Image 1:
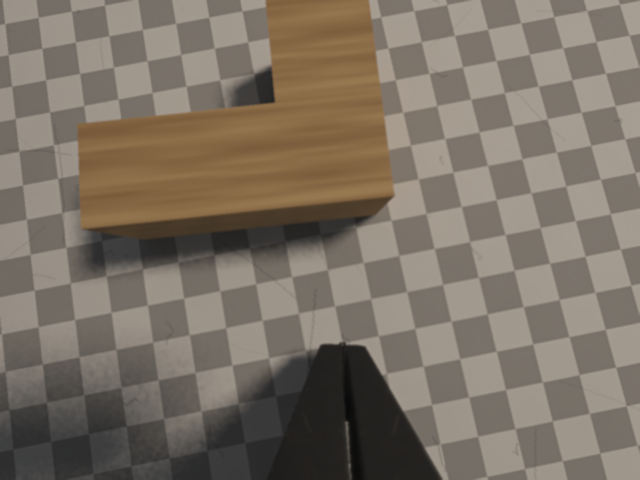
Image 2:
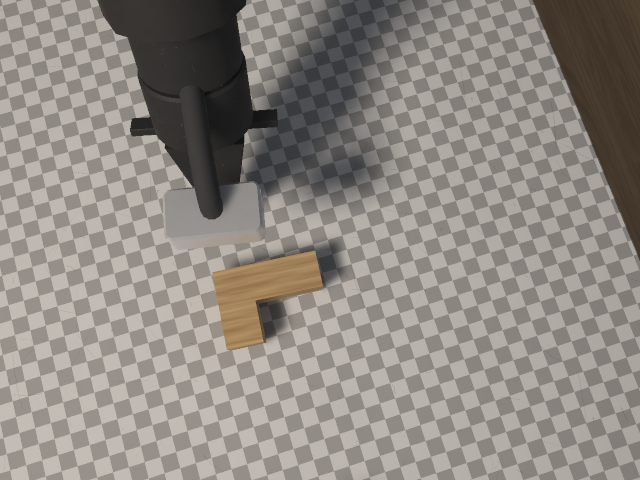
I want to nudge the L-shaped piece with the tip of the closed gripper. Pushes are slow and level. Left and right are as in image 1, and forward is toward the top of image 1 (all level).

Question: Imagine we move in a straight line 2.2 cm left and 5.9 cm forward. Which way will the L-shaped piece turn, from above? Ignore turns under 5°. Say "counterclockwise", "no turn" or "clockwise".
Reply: no turn

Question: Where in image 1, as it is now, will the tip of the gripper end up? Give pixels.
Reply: (269, 156)

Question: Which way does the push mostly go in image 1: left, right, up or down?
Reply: up

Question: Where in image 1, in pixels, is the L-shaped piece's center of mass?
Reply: (268, 146)
